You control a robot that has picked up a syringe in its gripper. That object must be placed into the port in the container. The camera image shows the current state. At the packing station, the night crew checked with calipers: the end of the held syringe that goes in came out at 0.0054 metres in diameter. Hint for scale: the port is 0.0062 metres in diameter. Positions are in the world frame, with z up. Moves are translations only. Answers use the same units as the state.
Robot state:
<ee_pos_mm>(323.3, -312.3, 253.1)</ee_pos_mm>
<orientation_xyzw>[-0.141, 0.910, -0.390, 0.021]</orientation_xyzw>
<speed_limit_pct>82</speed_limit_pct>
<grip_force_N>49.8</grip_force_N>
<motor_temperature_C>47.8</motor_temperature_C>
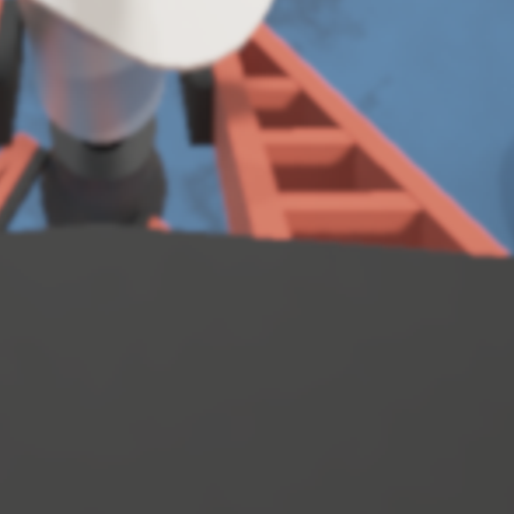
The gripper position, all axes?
(323.3, -312.3, 253.1)
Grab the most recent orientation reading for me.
[-0.141, 0.910, -0.390, 0.021]
